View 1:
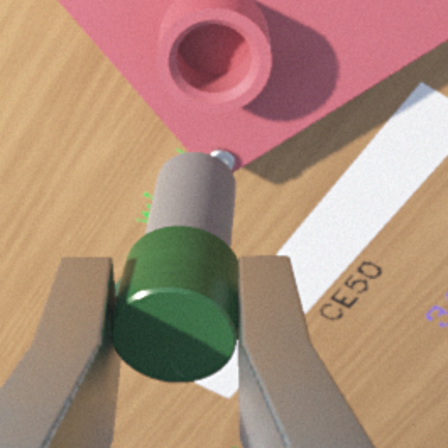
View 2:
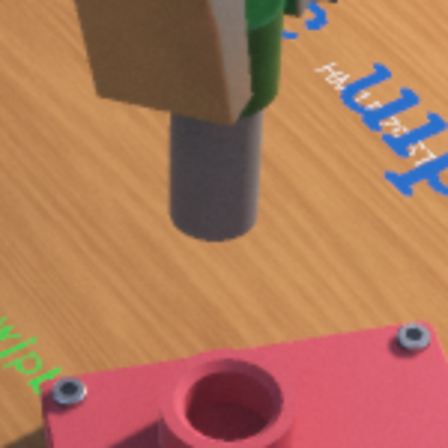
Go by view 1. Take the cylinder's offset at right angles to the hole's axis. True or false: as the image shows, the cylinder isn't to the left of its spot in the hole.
False
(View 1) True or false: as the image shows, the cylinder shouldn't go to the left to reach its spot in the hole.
True
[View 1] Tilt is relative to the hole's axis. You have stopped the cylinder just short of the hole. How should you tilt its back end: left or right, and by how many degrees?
Right, 4°
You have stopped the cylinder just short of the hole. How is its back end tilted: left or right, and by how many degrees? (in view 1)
Left, 4°
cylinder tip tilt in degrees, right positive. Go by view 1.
4
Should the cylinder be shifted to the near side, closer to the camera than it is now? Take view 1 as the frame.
Yes
